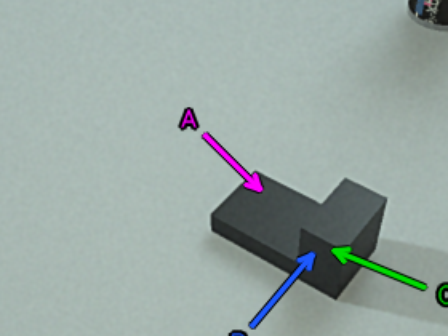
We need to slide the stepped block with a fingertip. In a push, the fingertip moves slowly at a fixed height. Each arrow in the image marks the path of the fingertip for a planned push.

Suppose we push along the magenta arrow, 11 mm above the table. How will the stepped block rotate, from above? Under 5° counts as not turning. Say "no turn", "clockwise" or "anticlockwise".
no turn
